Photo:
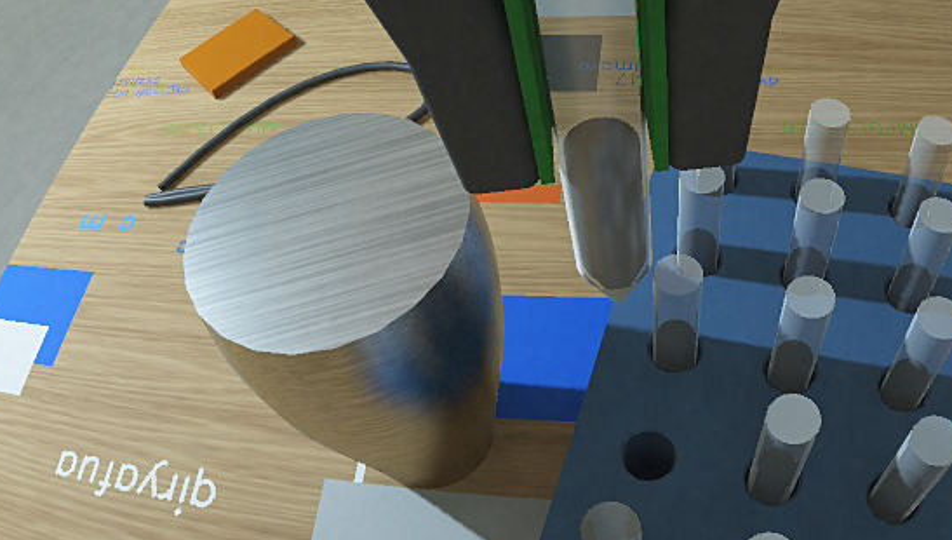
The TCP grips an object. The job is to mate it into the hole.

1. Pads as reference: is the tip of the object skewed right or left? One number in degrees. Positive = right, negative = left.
0
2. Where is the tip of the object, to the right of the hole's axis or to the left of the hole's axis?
left
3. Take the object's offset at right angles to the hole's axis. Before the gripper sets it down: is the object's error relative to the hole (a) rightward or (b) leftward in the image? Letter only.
b
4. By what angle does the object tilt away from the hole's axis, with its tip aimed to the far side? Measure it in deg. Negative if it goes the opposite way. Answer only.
+1
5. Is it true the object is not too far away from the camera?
Yes
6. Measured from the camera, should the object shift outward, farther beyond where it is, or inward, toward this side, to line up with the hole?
Outward
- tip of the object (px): (618, 294)
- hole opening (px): (649, 454)
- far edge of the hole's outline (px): (647, 429)
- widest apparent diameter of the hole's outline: 54 px
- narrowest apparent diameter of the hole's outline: 49 px
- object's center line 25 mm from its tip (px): (607, 202)
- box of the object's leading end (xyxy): [609, 287, 627, 302]
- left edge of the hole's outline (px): (621, 455)
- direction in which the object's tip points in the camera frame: [0.08, 0.64, 0.77]
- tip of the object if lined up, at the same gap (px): (644, 272)
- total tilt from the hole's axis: 2 degrees
